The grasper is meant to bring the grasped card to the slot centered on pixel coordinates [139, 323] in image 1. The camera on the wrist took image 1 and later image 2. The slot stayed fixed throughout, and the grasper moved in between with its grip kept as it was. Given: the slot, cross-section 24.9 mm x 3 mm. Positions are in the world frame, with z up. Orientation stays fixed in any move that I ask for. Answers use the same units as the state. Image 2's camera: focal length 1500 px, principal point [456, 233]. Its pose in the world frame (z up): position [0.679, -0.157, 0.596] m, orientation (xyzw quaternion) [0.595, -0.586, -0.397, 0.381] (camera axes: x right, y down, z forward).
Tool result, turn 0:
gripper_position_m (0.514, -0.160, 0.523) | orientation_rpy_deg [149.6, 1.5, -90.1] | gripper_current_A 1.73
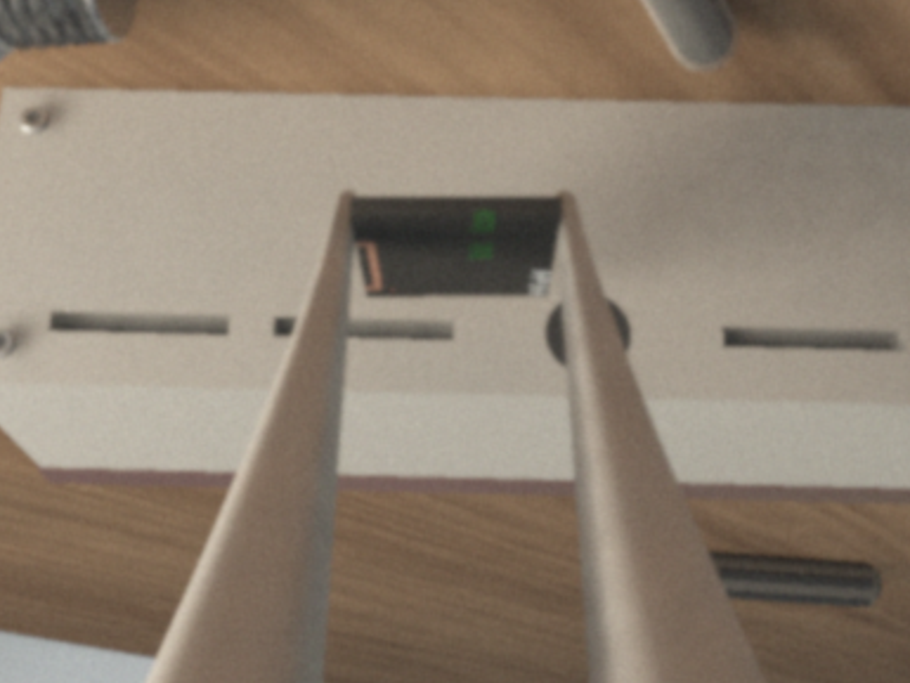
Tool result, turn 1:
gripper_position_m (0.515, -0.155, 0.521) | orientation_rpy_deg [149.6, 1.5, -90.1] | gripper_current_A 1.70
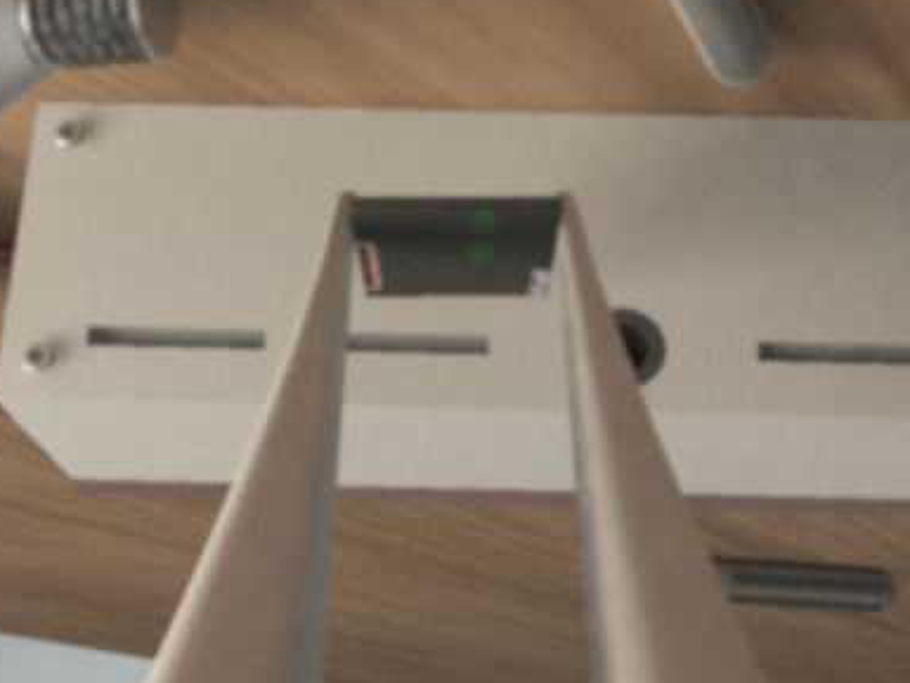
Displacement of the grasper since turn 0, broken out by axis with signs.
(0.001, 0.005, -0.002)
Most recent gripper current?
1.70 A
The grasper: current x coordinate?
0.515
